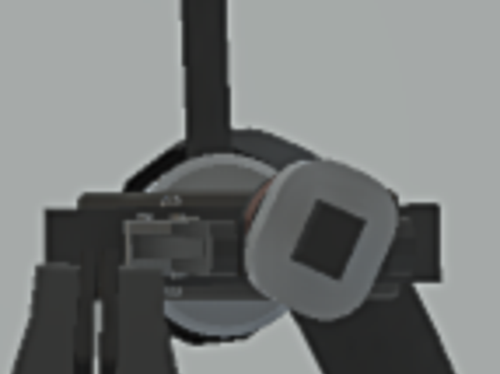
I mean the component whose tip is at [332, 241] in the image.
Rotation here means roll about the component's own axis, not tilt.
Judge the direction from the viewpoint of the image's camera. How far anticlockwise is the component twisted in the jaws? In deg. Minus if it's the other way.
-25.2

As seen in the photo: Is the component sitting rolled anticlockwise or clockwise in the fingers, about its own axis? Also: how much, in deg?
clockwise, 25.2 degrees

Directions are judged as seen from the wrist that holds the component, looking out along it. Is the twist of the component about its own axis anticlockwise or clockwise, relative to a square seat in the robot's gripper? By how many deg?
anticlockwise, 25.2 degrees

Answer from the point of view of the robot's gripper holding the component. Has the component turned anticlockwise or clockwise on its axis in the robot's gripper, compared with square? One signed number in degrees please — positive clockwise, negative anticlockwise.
-25.2
